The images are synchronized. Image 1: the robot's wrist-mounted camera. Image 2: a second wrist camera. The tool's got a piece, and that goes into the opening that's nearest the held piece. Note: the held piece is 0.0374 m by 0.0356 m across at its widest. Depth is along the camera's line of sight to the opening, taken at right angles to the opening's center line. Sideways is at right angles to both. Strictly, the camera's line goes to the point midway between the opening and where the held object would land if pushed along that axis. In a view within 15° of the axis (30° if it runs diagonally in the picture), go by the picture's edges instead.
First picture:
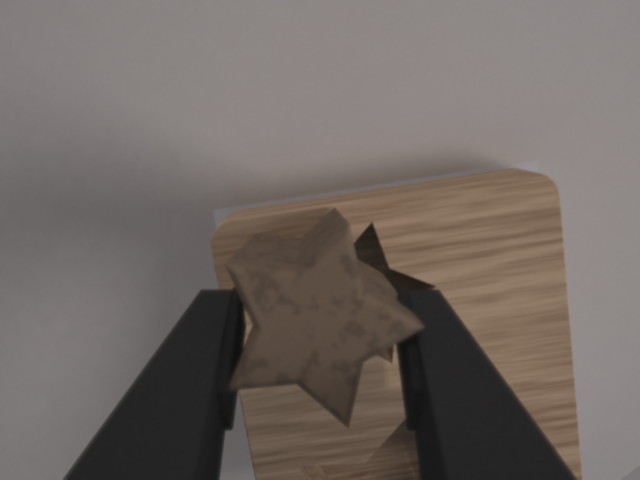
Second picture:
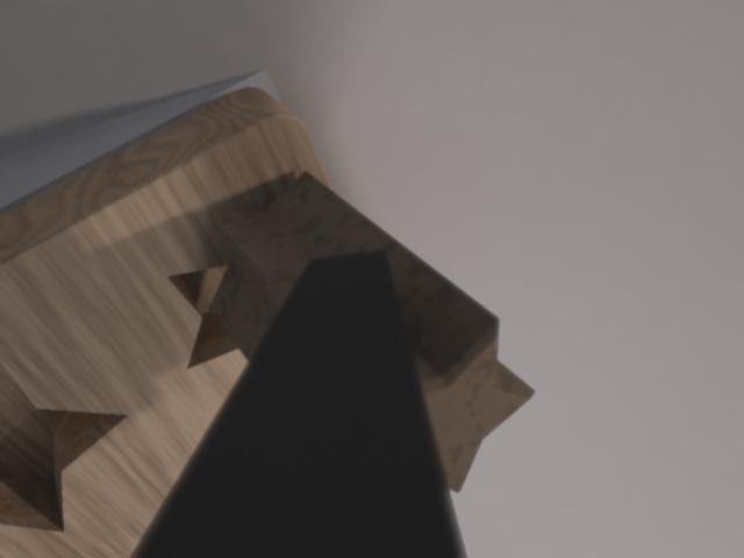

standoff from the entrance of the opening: 1.8 mm

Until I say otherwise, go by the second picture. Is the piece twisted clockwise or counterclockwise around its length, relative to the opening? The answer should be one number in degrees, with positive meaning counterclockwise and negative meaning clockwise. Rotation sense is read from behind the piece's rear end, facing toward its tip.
-9

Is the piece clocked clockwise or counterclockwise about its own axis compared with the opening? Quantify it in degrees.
9° clockwise
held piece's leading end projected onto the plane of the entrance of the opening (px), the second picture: (271, 245)
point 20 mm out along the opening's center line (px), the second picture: (284, 350)
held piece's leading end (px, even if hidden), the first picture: (312, 273)
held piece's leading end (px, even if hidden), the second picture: (273, 248)
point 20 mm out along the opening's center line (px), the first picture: (363, 319)
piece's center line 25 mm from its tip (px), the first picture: (313, 288)

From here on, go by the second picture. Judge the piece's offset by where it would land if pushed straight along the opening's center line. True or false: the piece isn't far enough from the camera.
True

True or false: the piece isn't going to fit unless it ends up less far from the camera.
False
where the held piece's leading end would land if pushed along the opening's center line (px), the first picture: (312, 271)
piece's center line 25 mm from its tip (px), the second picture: (327, 302)
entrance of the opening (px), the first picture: (358, 298)

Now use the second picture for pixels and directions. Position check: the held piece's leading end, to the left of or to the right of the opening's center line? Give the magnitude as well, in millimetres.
10.7 mm right
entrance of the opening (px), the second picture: (254, 302)

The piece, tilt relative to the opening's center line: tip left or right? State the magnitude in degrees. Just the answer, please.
5° left

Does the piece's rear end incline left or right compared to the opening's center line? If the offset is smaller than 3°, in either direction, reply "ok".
right
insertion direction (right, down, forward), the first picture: [0.00, -0.19, 0.98]

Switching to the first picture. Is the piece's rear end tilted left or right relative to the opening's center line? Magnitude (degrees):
1° right

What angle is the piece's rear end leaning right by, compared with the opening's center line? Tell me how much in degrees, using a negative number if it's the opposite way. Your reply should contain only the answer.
1
